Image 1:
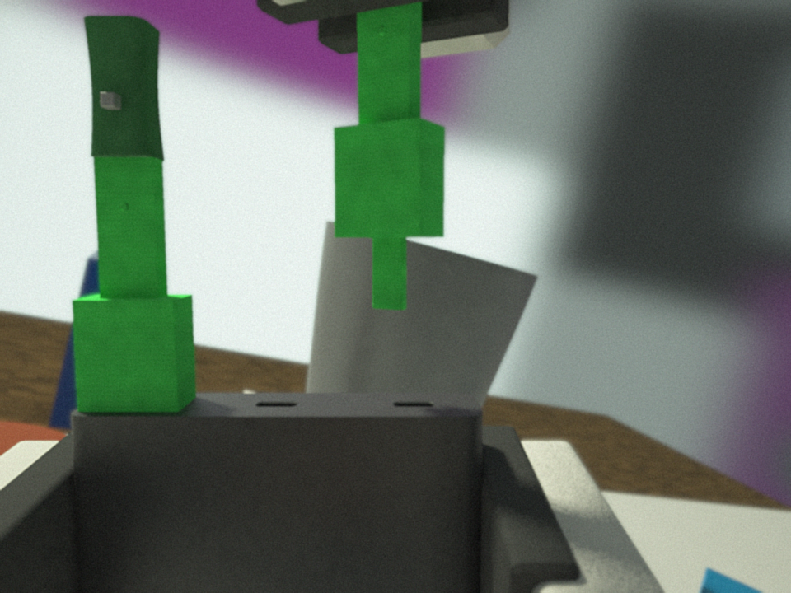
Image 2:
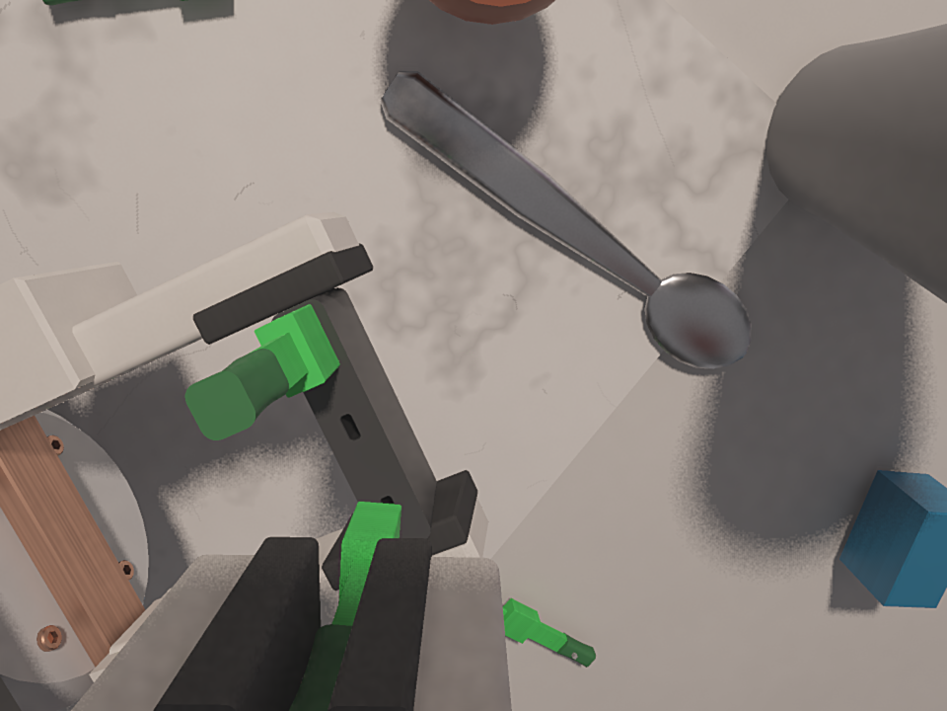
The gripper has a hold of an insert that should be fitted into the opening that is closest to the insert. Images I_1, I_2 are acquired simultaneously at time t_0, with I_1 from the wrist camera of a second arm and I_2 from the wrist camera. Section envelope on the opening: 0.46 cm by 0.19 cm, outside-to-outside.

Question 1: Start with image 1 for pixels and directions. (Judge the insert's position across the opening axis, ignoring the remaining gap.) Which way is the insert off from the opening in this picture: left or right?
left
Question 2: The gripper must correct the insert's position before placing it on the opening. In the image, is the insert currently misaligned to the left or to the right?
To the left
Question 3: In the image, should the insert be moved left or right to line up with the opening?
Right
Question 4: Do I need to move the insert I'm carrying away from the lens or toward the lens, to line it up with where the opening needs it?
I need to move it toward the lens.
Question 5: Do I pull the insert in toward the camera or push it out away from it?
Pull it in toward the camera, 1.5 mm.
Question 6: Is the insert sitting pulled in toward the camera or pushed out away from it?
Pushed out away from the camera, 1.5 mm.
